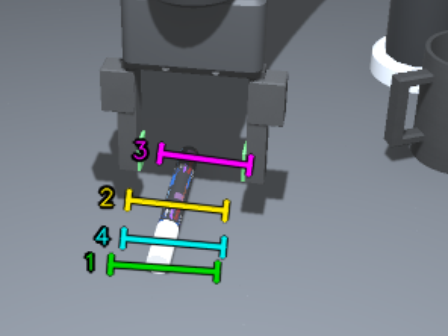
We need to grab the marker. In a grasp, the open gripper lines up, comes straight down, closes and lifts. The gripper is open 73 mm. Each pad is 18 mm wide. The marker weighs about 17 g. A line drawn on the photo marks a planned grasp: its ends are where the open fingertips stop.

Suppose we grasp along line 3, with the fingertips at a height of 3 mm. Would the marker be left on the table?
No.
